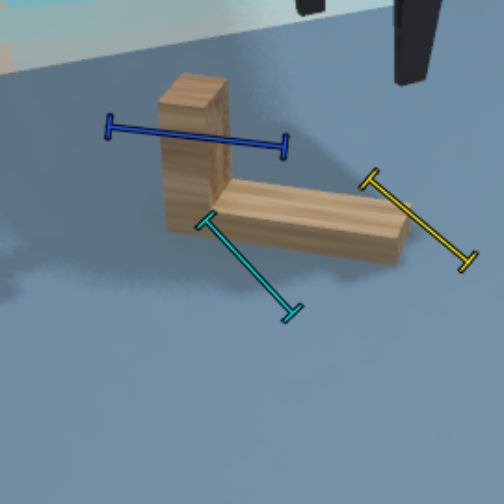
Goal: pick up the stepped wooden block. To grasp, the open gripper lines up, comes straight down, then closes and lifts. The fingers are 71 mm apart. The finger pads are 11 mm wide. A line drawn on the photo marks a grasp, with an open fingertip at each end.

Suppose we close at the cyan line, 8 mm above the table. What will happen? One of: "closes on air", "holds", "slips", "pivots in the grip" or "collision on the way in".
collision on the way in
